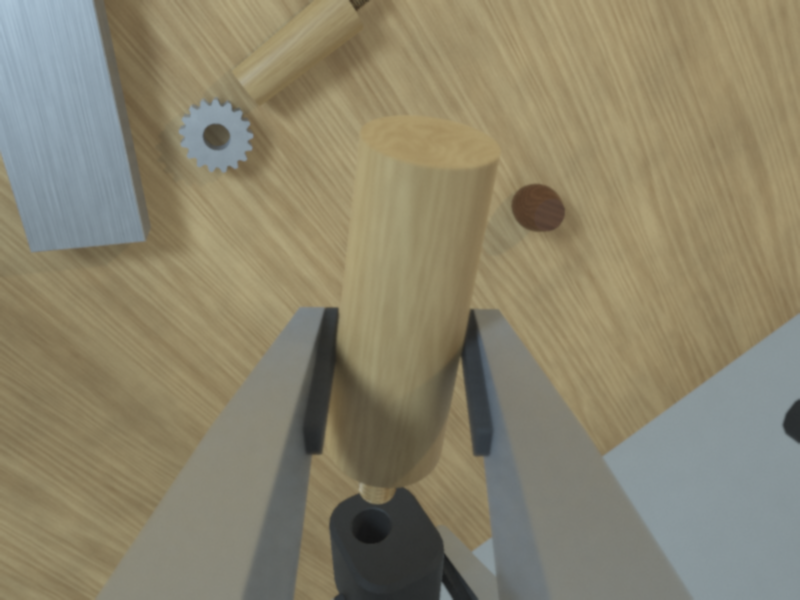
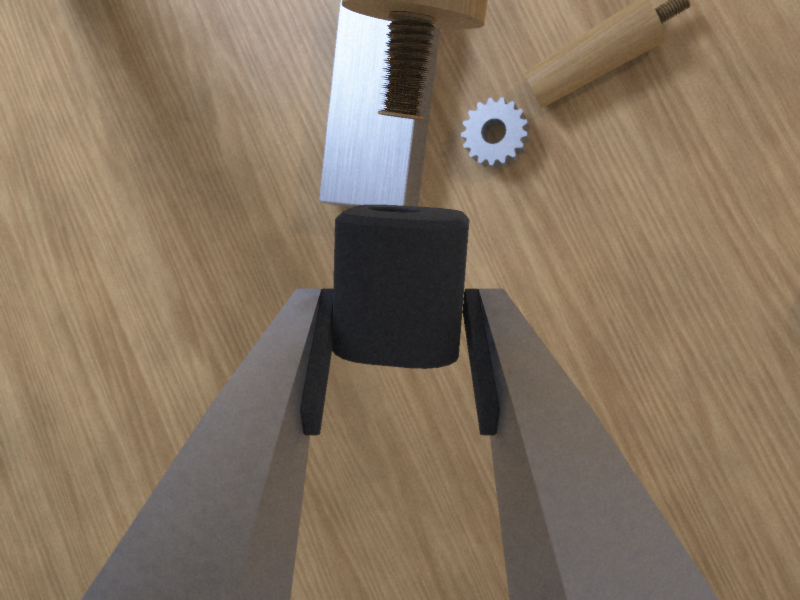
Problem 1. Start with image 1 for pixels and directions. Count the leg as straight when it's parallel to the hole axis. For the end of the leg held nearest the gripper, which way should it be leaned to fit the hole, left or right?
left

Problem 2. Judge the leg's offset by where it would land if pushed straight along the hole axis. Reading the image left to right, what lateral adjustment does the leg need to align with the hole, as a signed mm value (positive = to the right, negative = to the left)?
-1.4 mm

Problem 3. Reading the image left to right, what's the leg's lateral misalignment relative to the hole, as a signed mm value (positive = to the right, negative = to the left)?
+1.4 mm

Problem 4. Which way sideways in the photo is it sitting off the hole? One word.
right

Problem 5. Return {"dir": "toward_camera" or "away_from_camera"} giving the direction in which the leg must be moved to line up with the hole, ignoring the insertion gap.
{"dir": "away_from_camera"}

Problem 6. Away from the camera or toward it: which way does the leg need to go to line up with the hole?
away
